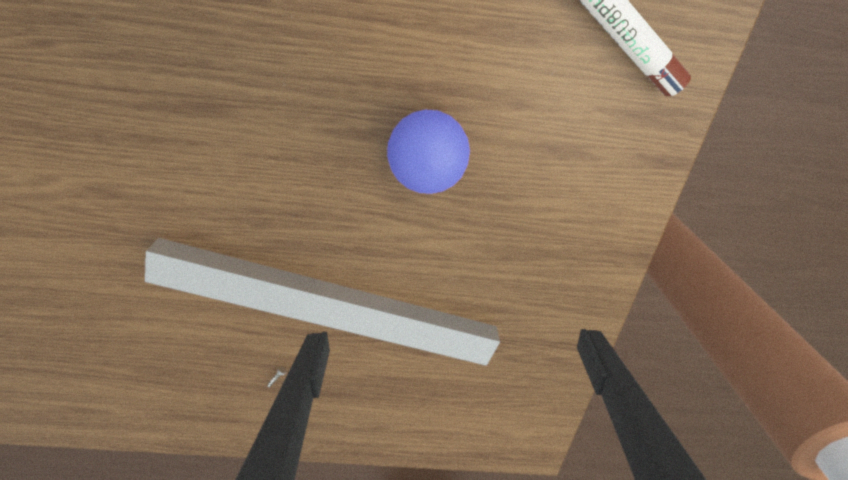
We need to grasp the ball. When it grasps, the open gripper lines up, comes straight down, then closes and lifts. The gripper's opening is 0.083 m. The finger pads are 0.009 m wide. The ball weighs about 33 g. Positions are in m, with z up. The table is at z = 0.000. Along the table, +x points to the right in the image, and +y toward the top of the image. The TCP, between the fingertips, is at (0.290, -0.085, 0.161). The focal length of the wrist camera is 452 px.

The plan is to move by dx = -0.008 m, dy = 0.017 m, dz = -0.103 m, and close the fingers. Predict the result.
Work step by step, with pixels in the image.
Open fingertips: (344, 174) and (507, 172)
Their height above the table: 0.059 m
Way in: clear.
Between the pads: nothing. They close 0.012 m short of it.
Answer: The fingers miss it, and close on air.

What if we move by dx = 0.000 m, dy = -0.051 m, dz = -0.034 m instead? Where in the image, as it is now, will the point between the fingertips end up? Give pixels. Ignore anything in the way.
(445, 371)

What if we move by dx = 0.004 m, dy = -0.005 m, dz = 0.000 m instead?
(465, 350)

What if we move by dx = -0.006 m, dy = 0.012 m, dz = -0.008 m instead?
(436, 297)

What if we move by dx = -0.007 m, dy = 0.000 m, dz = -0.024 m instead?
(432, 294)

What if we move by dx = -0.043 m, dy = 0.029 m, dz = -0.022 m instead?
(325, 231)

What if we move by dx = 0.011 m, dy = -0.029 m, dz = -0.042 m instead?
(469, 322)

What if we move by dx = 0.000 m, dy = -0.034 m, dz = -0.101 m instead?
(440, 259)

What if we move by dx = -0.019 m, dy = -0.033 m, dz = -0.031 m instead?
(401, 346)
